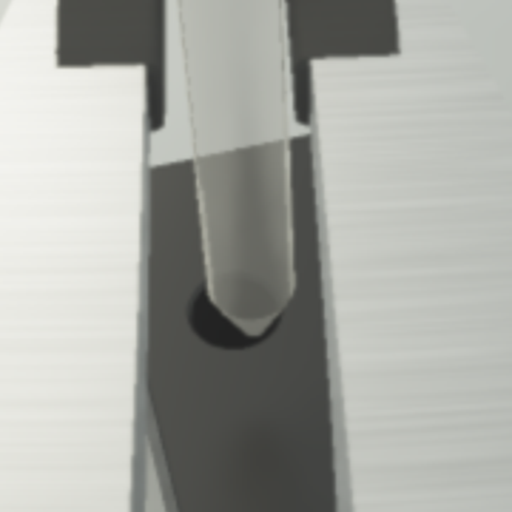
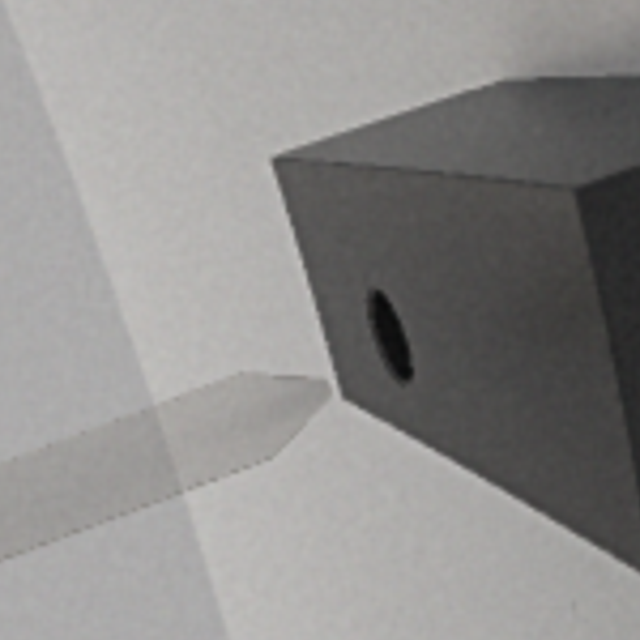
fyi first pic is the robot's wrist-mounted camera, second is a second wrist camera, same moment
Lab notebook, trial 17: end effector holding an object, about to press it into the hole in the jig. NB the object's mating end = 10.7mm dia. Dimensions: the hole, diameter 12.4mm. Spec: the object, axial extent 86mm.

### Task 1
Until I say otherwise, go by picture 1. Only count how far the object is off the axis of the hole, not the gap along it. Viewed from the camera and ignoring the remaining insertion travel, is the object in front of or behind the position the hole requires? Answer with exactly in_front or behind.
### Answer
in_front
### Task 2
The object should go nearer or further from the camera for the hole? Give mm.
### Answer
Further, 12.1 mm.
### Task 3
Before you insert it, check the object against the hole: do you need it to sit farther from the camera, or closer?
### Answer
Farther
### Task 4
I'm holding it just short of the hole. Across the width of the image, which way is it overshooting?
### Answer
To the right.
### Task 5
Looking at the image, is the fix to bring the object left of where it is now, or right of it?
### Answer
The fix is to bring it left.
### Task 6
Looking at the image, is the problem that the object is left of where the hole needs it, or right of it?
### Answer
It's right of it.
